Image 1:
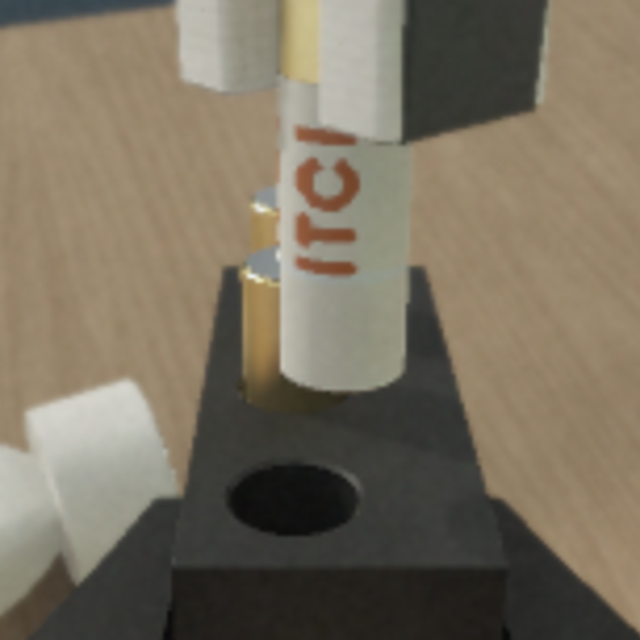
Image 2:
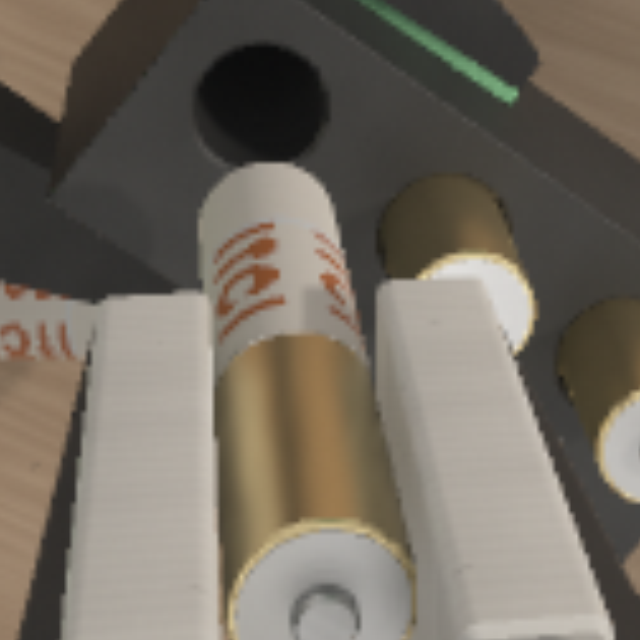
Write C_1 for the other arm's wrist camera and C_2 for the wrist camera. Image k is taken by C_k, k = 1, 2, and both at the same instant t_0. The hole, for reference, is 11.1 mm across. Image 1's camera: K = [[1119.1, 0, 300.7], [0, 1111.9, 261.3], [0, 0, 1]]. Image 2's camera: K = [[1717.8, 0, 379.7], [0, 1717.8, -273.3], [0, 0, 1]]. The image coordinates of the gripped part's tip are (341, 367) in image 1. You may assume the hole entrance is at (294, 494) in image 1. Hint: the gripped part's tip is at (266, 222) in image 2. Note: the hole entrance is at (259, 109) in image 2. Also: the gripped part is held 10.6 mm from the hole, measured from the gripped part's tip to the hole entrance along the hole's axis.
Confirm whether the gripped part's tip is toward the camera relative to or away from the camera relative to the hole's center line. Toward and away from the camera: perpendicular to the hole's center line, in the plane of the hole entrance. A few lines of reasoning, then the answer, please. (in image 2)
Image 2: leading end at (266, 222), hole at (259, 109)
Image 1: leading end at (341, 367), hole at (294, 494)
Let g be the gap along the axis, d the offset away from image 2's camera, and s the offset to the right in image 2
s ≈ -0.5 mm
In image 2 it looks 8.6 mm out along the axis: 0.37 g + 0.93 d = 8.6
In image 1 it looks 10.5 mm out along the axis: 0.83 g + 0.38 d + 0.41 s = 10.5
Solving: g = 10.6 mm, d = 5.0 mm
=> Away
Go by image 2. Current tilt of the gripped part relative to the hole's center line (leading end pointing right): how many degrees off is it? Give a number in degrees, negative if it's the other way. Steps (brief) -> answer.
Leading end at (266, 222)
30 mm back along its center line: (300, 453)
If it were straight, that would be at (288, 442)
The difference has a component of 10.7 px right
At about 16.52 px/mm, that's 10.7 / 16.52 = 0.6 mm
Its tail end leans asin(0.6 / 30) = 1° that way, so its leading end points left
=> -1
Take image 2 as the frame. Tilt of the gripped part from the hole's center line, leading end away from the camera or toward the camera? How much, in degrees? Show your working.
If it were straight, the gripped part would be seen about 26° from end-on
It's seen about 27° from end-on
Its tail end leans 27 - 26 = 1° away from the camera, so its leading end points toward the camera
=> Toward, 1°
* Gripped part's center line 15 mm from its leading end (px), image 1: (345, 198)
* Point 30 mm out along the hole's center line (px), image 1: (293, 157)
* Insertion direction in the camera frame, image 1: [0.00, 0.93, 0.37]
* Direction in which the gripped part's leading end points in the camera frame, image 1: [-0.01, 0.94, 0.34]
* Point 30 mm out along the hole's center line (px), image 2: (278, 281)
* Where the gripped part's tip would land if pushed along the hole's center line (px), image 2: (260, 166)
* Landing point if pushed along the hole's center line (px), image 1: (340, 474)
